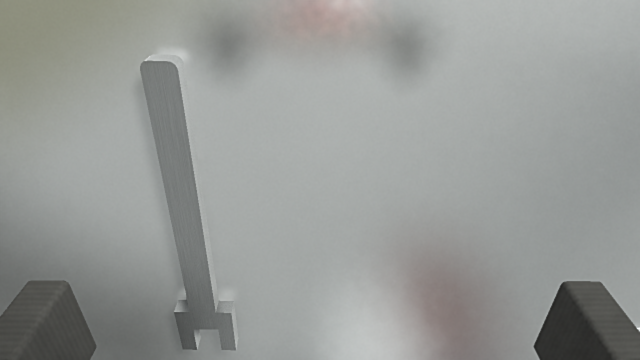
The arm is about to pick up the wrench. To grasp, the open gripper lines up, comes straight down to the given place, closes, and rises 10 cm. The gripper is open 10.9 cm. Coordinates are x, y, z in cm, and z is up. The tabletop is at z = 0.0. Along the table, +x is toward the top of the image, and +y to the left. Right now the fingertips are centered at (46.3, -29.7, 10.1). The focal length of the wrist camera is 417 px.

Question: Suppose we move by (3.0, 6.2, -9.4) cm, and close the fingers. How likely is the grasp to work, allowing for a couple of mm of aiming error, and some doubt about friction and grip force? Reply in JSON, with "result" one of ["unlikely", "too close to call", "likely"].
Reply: {"result": "too close to call"}
